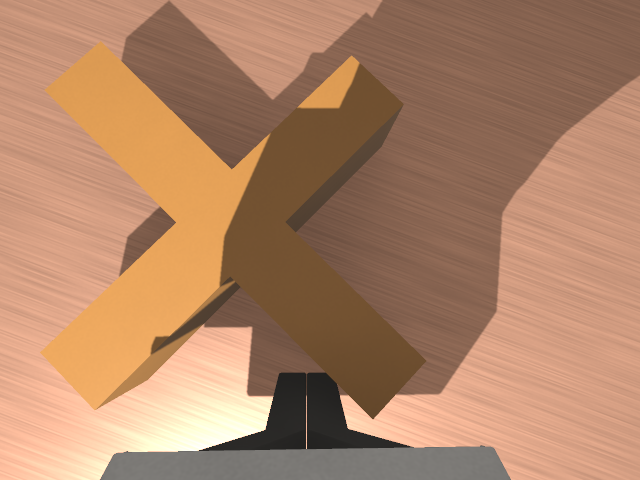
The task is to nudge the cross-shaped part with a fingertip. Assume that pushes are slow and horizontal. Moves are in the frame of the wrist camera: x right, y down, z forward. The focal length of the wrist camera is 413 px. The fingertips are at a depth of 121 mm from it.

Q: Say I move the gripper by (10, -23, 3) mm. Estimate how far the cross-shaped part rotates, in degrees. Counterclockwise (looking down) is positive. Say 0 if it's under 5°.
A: 19

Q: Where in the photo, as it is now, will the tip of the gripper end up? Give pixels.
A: (341, 308)

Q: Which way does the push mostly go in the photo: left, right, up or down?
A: up

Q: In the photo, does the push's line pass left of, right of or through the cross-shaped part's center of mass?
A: Right of it

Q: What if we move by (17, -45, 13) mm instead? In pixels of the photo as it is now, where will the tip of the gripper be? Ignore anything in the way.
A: (358, 234)
